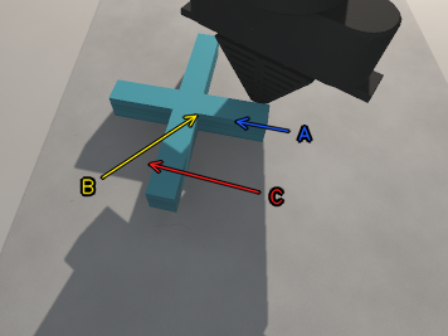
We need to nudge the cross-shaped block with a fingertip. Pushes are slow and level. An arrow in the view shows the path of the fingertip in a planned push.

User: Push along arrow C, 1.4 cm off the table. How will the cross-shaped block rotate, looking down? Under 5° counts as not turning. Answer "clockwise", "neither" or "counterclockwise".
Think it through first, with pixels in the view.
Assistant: The push goes from (258, 192) to (150, 164).
In the view, it goes mostly left.
The center of mass is at (188, 110).
The push's line passes below the center of mass.
Pushing left, below the center of mass, turns it clockwise.
Answer: clockwise
